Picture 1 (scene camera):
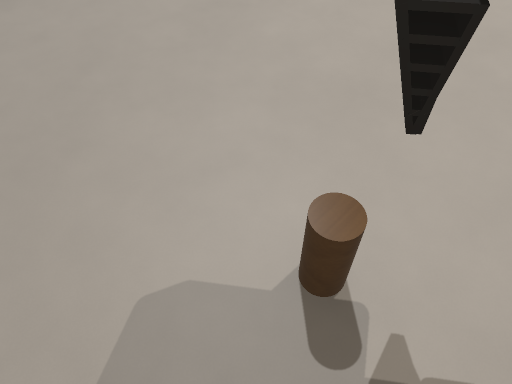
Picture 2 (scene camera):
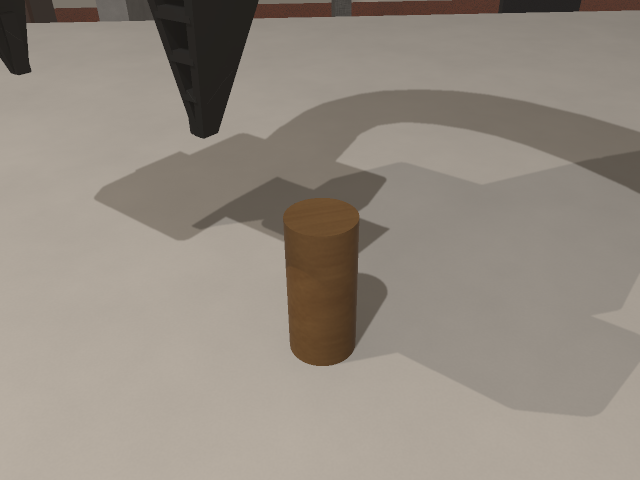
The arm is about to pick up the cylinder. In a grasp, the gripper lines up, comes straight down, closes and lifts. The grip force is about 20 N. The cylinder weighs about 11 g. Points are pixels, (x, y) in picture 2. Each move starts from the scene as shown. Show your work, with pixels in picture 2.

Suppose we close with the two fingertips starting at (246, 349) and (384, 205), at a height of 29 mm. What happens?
Way in: clear.
The fingers overlap it by 21 mm from their tips.
Width at the pads: 21 mm
Once gripped, the pads press on it head-on.
Weight: about 11 g
Center of mass: (322, 283), 1 mm horizontally from the middle of where it's gripped
The pads can hold that.
Answer: It's held firmly, and lifts cleanly.

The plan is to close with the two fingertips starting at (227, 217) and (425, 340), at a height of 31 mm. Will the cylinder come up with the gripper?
Way in: clear.
The fingers overlap it by 18 mm from their tips.
Width at the pads: 21 mm
Once gripped, the pads press on it about 5° from head-on.
Weight: about 11 g
Center of mass: (322, 283), 3 mm horizontally from the middle of where it's gripped
The pads can hold that.
Answer: Yes.
